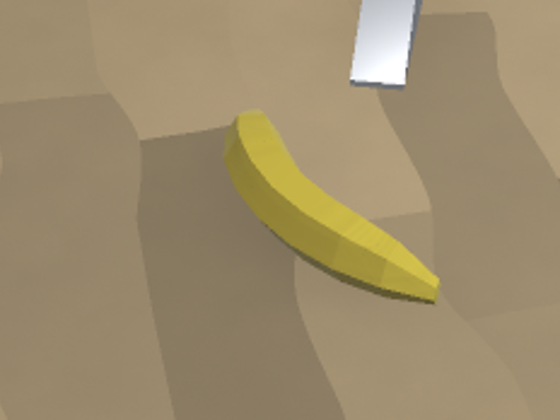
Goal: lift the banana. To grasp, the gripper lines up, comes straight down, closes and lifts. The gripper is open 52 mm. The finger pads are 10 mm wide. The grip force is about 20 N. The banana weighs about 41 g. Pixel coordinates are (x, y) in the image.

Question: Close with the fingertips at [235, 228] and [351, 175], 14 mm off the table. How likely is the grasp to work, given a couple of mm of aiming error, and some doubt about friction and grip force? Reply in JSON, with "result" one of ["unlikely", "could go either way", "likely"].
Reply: {"result": "could go either way"}
